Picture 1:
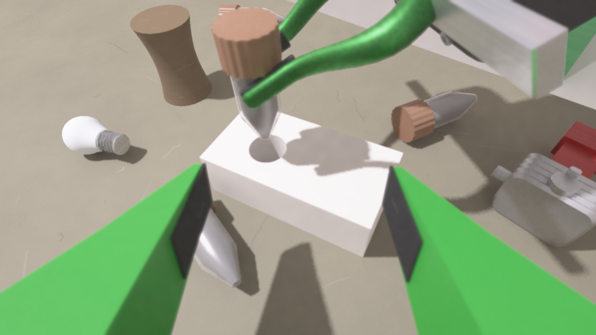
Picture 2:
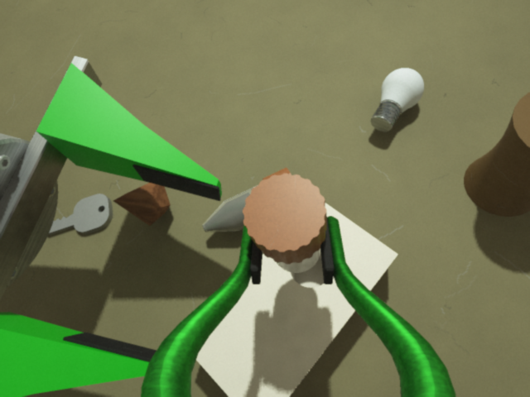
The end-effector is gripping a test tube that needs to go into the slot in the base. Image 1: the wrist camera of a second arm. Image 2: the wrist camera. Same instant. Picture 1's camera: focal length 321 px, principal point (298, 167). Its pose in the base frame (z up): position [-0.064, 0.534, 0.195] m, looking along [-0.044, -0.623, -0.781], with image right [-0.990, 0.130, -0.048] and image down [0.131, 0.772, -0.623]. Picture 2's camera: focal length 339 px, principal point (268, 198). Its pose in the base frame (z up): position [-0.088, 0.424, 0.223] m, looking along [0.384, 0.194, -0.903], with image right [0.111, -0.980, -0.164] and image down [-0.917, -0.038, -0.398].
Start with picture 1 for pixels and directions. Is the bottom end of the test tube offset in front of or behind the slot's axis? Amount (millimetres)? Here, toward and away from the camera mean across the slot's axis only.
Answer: 3.6 mm in front
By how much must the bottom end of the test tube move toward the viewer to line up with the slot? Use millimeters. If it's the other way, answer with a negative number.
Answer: -3.6
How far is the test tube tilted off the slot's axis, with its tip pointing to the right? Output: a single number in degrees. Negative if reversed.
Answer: -0.1
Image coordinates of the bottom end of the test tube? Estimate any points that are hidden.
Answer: (265, 137)
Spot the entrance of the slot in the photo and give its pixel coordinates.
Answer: (267, 148)
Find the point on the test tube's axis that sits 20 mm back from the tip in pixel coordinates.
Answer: (258, 100)
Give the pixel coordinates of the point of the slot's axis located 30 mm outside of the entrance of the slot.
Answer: (258, 96)
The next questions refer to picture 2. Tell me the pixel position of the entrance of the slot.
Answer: (310, 265)
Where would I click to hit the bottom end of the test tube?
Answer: (299, 258)
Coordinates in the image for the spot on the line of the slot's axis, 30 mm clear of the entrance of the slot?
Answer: (305, 245)
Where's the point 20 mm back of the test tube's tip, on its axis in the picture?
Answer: (294, 244)
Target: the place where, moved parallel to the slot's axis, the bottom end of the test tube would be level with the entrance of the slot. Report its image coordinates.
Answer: (301, 265)
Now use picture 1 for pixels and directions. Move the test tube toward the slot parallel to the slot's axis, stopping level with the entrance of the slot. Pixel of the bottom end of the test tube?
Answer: (268, 153)
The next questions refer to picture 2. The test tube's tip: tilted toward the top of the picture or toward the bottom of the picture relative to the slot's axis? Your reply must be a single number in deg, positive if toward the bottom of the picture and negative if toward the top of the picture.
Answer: -0.1
